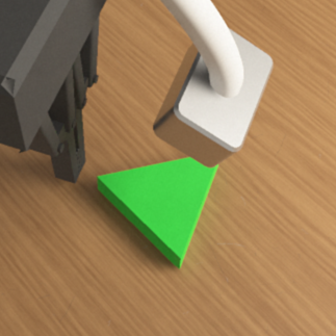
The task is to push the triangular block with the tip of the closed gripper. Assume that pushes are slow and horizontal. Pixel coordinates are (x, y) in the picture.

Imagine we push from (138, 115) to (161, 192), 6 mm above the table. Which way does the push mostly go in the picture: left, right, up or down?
down

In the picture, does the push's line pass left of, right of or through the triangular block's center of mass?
Through it

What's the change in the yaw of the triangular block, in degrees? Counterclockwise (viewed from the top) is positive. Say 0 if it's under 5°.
0
